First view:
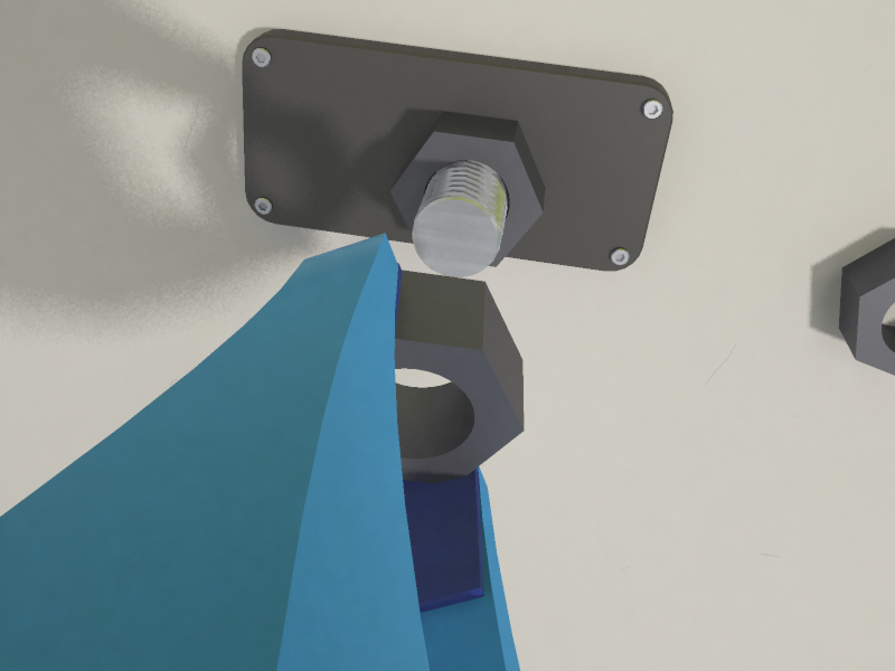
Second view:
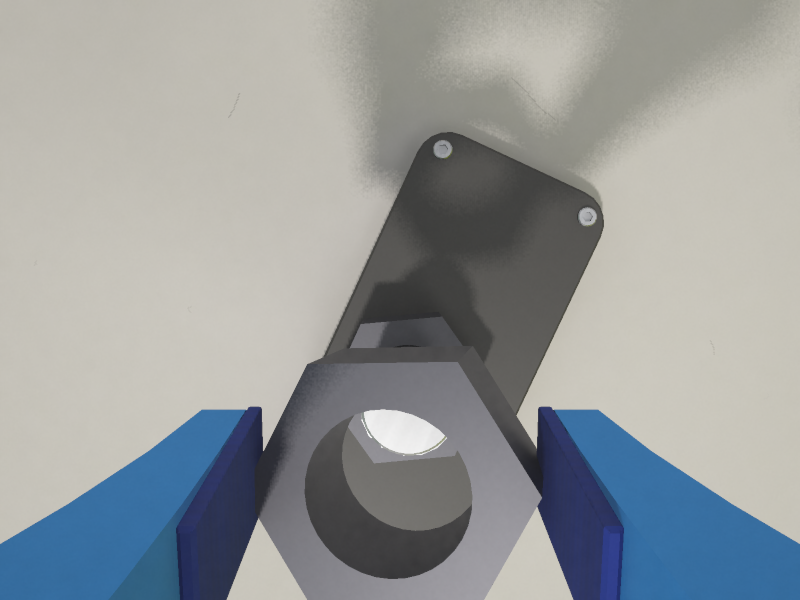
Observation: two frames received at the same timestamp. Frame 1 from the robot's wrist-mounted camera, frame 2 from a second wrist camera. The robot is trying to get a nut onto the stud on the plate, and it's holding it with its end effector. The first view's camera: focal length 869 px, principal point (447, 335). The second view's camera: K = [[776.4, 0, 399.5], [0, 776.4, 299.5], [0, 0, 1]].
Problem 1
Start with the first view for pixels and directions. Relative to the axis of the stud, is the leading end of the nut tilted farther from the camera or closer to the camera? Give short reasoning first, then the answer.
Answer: If it were straight, the nut would be seen about 32° from end-on
It's seen about 42° from end-on
Its tail end leans 42 - 32 = 10° farther from the camera, so its leading end points closer to the camera
Answer: Closer
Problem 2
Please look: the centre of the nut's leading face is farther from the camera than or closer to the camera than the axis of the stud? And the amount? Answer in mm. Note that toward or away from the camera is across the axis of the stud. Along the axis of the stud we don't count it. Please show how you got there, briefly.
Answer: Leading end at (418, 344), stud at (455, 239)
Gap along the axis ≈ 44.3 mm
Pushed straight on, it lands at (449, 240)
Its miss has a component of 3.2 px farther from the camera
Scale that way ≈ 4.18 px/mm
Offset = 3.2 / 4.18 = 0.8 mm
Answer: 0.8 mm farther
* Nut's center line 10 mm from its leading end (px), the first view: (413, 385)
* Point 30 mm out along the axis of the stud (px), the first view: (436, 304)
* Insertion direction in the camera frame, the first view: [0.13, -0.50, 0.85]
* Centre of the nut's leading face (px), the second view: (412, 458)
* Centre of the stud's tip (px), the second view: (409, 408)
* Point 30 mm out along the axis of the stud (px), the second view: (411, 444)
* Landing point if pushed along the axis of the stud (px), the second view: (408, 402)
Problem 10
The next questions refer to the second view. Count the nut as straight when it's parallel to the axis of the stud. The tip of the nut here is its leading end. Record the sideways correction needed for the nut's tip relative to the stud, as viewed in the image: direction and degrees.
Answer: Left, 11°
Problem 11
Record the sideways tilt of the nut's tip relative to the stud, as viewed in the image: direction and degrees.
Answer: Right, 11°
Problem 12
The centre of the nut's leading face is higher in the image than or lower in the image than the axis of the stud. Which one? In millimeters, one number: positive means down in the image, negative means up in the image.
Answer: -1.3
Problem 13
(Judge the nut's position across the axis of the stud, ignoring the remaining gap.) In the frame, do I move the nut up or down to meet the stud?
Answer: down
